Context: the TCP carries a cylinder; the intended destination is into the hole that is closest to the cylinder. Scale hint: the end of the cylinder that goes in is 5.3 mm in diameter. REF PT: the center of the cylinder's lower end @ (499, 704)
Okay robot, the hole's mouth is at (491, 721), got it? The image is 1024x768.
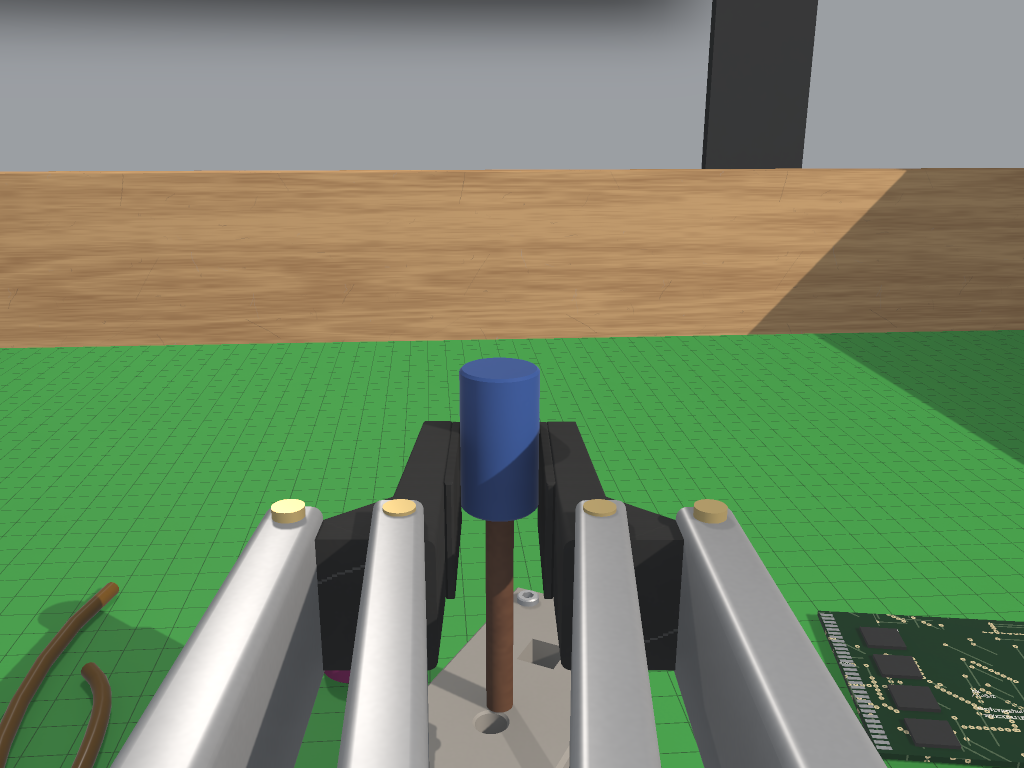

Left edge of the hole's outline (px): (474, 721)
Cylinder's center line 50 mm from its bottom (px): (499, 470)
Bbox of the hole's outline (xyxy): [474, 711, 507, 732]
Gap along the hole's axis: 0 mm
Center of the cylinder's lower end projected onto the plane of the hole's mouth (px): (499, 704)
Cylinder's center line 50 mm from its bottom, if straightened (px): (499, 470)
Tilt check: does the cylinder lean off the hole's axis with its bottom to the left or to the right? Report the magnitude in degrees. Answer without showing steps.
0°
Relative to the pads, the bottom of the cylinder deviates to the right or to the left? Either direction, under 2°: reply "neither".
neither
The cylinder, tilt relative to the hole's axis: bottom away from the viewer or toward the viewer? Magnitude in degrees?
0°
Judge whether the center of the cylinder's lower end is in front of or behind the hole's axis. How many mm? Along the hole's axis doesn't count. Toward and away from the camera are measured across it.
Behind, 5 mm
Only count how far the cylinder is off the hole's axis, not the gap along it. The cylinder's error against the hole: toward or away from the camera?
Away
